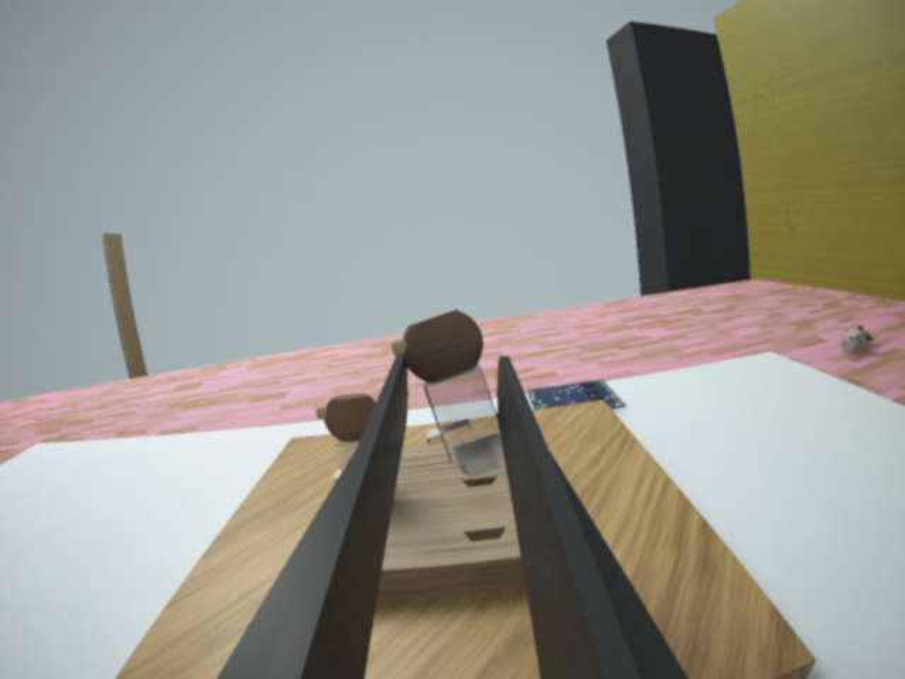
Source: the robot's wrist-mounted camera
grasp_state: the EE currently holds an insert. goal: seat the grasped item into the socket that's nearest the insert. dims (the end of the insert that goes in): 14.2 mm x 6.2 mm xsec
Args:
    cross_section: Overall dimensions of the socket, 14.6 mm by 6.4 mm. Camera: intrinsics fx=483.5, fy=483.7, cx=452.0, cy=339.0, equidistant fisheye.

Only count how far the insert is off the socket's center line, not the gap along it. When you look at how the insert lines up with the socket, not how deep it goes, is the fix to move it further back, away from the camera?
Yes

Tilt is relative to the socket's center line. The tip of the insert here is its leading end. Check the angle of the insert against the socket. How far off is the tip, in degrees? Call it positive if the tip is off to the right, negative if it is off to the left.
+11°

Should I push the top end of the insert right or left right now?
Right

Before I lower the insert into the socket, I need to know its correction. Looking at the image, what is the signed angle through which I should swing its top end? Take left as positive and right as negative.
-11°

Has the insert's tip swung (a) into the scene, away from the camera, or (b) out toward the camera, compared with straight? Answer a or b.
b

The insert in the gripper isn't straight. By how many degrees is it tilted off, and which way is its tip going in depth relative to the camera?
7°, tip toward the camera

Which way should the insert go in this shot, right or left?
It should go left.

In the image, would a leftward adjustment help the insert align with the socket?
Yes

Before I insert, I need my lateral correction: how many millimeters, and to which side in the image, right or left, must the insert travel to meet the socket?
2 mm, left
